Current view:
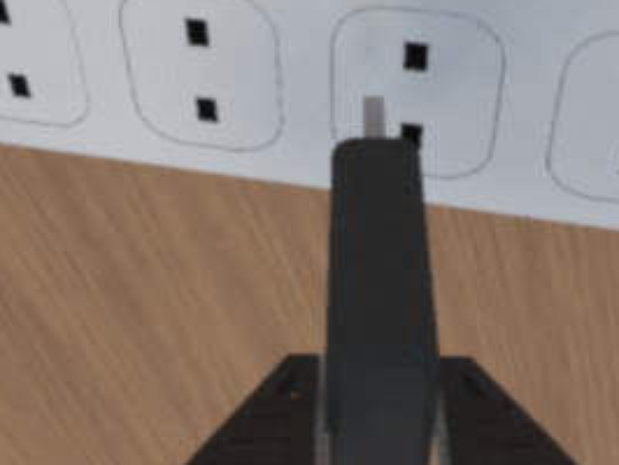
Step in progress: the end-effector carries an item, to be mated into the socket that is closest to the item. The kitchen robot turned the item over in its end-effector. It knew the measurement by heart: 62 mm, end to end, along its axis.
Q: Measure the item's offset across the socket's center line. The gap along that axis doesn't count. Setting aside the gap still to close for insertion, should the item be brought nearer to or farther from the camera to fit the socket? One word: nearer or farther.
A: nearer

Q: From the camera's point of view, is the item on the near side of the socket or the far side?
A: The far side.

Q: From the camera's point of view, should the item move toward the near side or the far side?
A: Toward the near side.

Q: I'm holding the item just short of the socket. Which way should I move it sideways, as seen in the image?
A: Right.

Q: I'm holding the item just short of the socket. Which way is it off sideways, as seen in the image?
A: Left.

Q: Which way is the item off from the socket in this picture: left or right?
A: left

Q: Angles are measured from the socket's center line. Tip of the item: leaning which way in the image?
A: Left

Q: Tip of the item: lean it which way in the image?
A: Right
